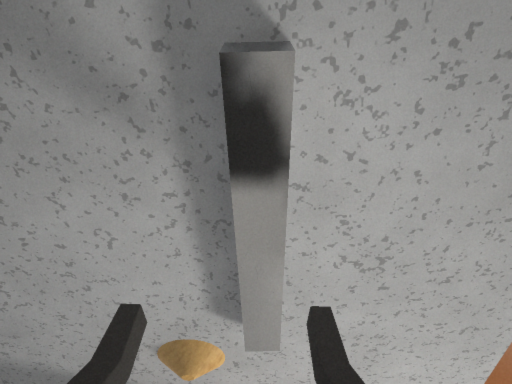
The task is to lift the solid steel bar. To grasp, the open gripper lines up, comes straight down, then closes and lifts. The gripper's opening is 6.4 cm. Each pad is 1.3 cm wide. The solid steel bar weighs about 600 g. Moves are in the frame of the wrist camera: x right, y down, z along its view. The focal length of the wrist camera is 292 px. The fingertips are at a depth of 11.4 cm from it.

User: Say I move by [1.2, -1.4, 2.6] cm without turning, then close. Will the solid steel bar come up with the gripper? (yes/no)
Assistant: no

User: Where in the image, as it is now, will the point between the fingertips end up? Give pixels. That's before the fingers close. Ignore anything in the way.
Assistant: [257, 264]

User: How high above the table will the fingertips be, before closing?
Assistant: 2.1 cm
